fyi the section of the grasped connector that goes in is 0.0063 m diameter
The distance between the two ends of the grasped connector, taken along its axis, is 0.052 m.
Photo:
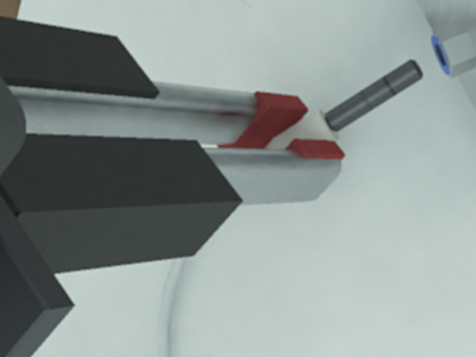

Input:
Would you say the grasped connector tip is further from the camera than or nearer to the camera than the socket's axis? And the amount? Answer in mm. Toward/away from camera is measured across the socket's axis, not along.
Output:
1.9 mm further

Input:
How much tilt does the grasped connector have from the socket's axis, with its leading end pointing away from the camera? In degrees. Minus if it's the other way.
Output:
-16.5

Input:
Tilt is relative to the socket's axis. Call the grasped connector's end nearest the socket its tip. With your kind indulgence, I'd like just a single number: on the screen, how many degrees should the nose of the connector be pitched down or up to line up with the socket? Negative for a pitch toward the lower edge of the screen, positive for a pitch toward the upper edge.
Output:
-9.5°

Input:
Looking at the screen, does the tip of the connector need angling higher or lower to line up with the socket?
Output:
Lower

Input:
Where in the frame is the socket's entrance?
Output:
[440, 55]

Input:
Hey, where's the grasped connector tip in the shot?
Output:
[419, 67]

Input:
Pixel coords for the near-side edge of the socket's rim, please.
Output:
[443, 54]

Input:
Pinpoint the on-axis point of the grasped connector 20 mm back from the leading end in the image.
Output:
[358, 105]

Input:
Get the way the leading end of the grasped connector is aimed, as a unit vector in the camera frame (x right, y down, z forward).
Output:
[0.84, -0.51, -0.16]

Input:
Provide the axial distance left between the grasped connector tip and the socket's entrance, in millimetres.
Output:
6.4

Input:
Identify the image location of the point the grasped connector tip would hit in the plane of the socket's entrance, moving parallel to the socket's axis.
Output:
[440, 58]
